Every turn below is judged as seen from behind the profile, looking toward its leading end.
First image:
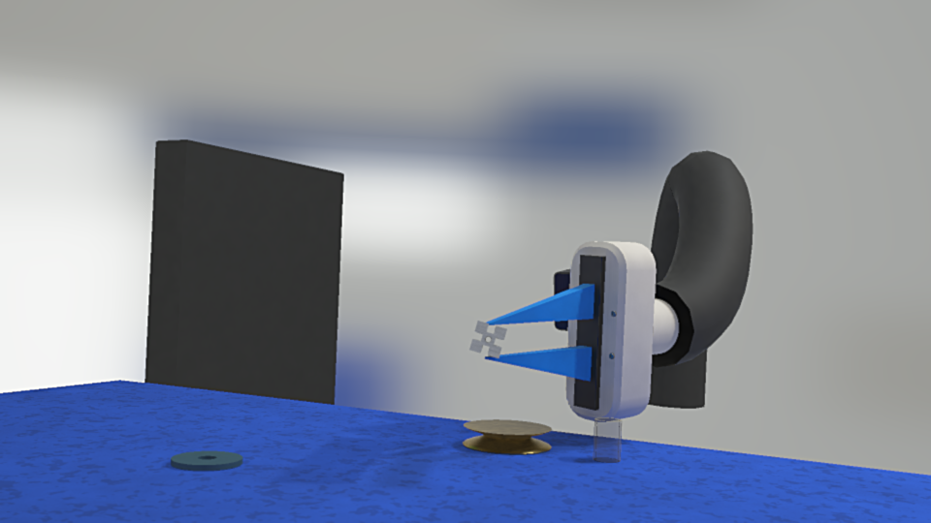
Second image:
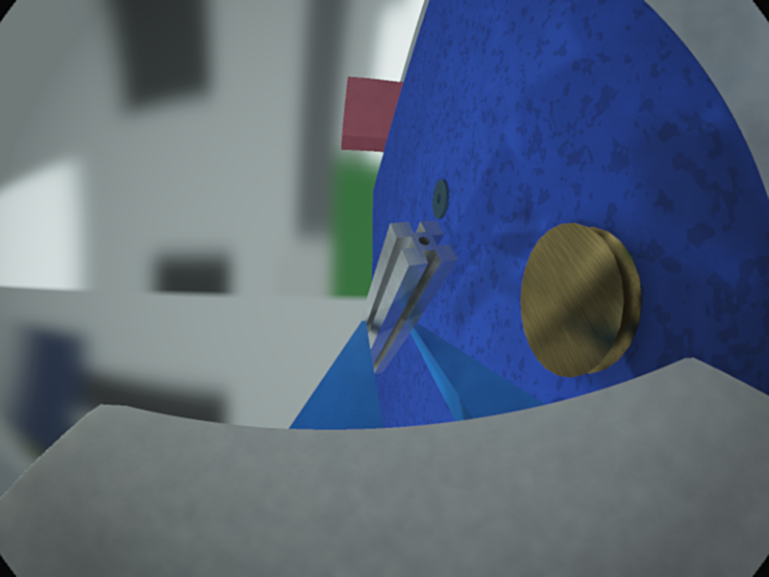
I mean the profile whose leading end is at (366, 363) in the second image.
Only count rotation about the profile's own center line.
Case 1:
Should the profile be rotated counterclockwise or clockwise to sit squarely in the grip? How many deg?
clockwise, 14 deg
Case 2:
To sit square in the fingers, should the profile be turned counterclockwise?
no
